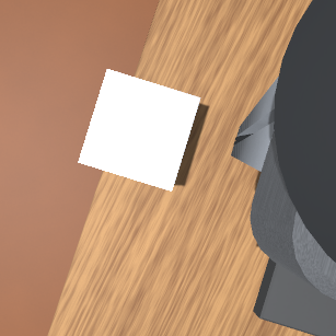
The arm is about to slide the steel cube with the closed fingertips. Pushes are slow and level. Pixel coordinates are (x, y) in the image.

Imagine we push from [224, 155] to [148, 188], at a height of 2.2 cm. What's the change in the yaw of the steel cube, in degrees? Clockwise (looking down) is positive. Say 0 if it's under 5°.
29
